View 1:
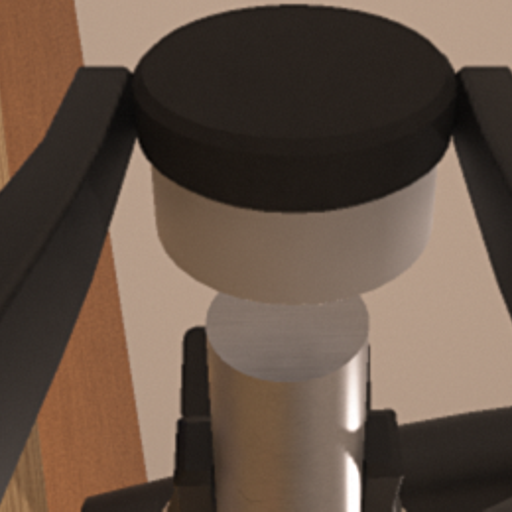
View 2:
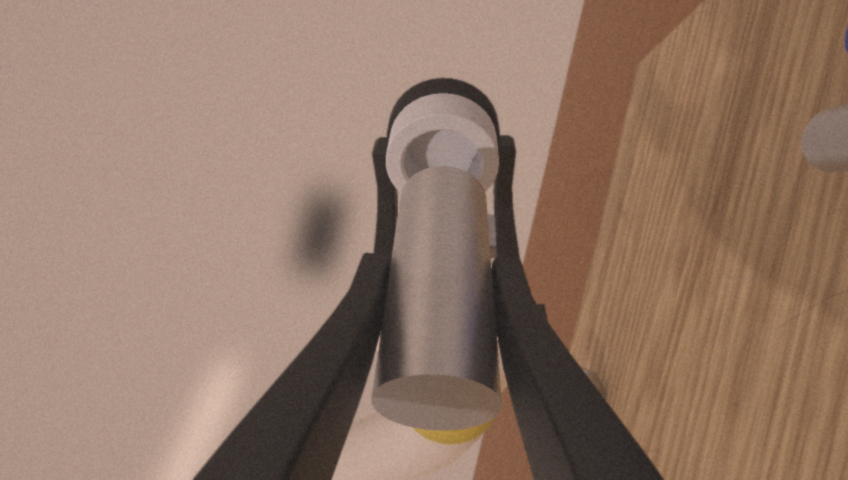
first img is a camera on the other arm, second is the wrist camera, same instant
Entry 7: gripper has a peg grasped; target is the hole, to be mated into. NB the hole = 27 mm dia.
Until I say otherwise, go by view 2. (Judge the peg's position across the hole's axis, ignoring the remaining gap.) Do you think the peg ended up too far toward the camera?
Yes

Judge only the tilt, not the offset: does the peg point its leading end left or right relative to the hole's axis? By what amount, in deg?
0.0°

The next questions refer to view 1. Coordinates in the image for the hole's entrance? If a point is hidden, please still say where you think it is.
(294, 211)

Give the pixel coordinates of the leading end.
(287, 318)

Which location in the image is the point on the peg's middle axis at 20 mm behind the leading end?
(288, 409)

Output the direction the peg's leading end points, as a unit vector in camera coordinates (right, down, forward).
[0.00, -0.91, -0.43]

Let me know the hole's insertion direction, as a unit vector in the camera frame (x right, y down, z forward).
[0.00, -0.91, -0.43]

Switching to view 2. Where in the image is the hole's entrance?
(442, 166)

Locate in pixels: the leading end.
(443, 201)

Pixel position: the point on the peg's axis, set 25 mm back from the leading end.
(441, 263)

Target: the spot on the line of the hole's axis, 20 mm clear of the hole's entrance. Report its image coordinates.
(440, 203)

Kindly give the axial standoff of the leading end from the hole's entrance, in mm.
23 mm

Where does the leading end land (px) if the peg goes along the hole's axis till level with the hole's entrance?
(444, 158)

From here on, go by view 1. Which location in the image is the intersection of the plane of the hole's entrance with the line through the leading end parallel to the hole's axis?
(287, 197)

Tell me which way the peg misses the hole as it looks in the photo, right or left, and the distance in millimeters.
Left, 1 millimeter

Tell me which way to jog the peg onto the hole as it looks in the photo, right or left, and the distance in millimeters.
Right, 1 millimeter
